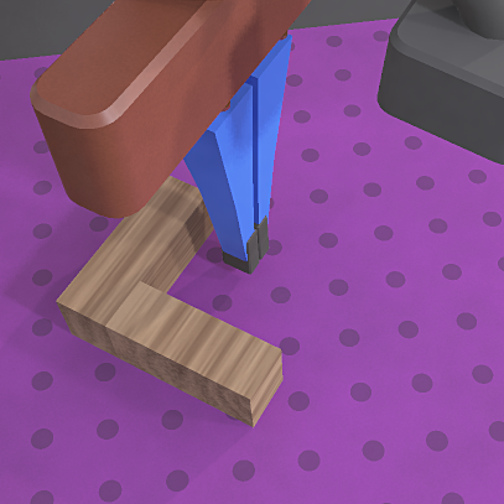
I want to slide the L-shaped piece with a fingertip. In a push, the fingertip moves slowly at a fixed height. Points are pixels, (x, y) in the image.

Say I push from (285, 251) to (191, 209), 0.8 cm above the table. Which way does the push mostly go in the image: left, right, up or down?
left

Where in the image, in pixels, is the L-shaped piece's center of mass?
(165, 303)

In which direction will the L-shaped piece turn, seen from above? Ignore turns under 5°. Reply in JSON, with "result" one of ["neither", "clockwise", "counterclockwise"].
{"result": "counterclockwise"}
